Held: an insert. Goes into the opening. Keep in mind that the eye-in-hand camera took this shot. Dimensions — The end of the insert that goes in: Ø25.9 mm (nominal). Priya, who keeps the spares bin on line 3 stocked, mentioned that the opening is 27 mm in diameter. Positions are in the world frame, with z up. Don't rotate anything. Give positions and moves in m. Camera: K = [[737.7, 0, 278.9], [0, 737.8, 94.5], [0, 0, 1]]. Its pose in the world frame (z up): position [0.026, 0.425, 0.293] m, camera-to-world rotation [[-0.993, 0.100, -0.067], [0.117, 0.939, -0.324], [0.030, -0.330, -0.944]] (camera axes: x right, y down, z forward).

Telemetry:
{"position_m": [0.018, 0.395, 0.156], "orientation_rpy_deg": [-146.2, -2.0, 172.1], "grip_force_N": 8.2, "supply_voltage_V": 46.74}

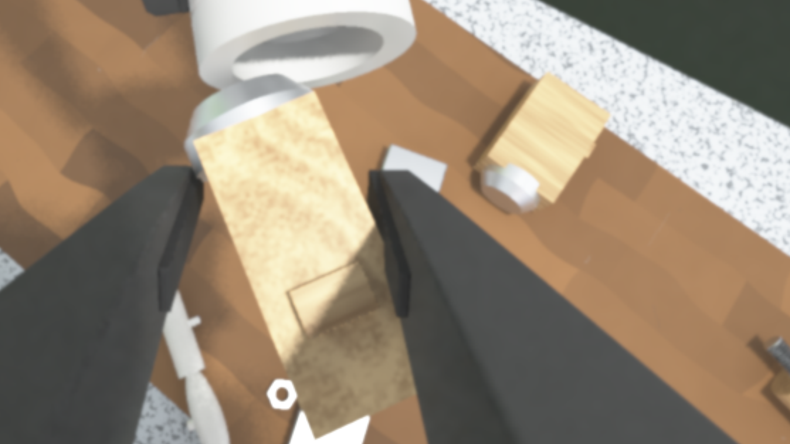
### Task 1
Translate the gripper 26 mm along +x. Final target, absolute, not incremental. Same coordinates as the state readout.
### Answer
[0.044, 0.395, 0.156]
